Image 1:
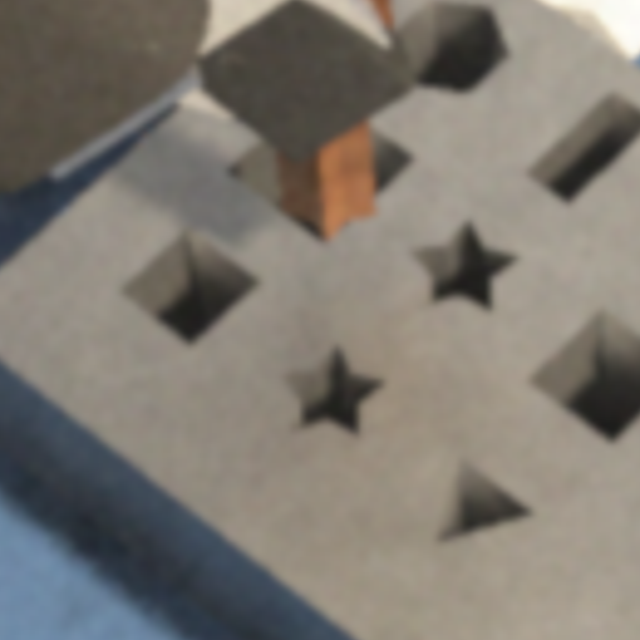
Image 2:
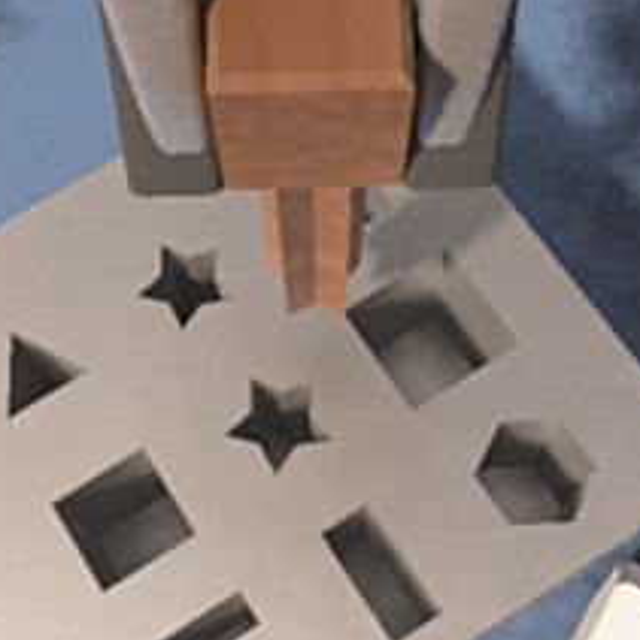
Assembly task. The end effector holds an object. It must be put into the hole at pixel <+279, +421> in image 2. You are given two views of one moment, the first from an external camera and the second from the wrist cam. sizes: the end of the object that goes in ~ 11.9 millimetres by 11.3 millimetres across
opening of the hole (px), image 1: (462, 268)
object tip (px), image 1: (329, 203)
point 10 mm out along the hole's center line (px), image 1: (458, 224)
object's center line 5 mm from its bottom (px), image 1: (327, 179)
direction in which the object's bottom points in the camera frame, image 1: [0.04, 0.49, 0.87]
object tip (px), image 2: (315, 278)
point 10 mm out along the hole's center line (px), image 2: (273, 399)
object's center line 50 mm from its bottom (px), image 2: (309, 46)
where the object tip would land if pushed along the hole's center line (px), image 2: (319, 317)
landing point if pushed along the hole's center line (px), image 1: (337, 262)
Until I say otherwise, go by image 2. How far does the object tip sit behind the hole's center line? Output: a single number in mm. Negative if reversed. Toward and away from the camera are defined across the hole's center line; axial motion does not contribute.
+14.2
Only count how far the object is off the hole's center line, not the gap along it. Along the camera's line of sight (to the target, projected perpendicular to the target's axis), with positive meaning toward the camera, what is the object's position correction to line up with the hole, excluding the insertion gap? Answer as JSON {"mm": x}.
{"mm": 14.2}
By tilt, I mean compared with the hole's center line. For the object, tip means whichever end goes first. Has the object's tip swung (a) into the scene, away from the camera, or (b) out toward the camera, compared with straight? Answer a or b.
a
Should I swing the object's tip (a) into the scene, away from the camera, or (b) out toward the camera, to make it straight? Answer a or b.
b
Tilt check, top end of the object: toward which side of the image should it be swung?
Left
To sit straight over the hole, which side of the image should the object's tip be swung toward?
Right
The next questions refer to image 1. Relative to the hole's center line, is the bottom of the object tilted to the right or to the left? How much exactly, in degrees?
left, 1°
